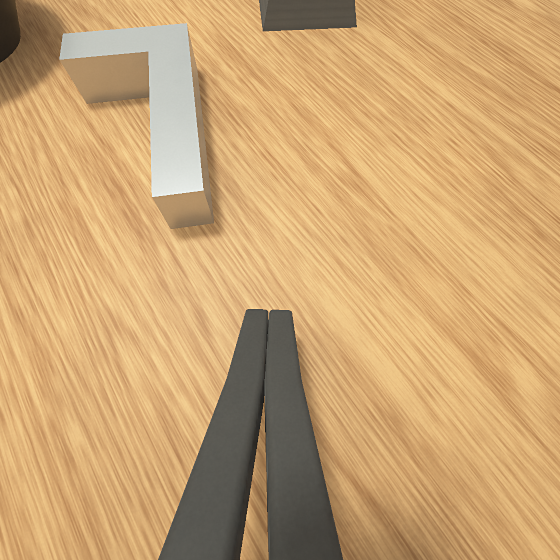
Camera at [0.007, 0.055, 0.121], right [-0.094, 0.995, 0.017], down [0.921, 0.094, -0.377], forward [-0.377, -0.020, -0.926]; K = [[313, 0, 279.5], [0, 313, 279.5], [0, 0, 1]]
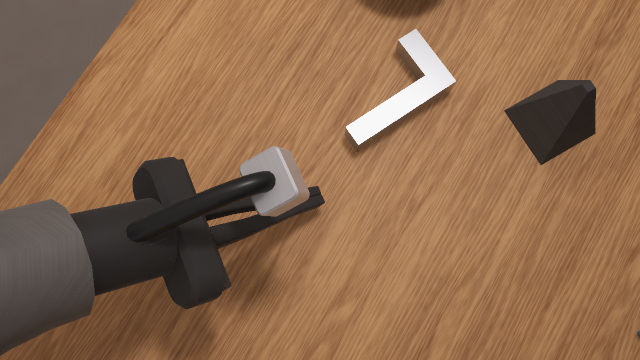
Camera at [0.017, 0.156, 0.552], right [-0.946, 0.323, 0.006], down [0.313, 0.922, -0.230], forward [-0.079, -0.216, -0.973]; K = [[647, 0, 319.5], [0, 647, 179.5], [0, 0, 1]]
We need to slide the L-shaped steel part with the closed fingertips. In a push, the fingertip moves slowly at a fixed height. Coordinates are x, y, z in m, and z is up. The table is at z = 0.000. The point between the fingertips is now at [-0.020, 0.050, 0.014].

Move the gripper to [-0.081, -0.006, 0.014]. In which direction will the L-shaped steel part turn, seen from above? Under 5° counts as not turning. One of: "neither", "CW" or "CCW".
CW

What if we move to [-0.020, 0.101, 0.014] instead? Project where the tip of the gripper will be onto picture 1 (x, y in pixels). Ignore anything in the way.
[415, 338]

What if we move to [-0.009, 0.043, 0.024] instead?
[239, 348]

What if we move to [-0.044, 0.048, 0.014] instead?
[269, 261]
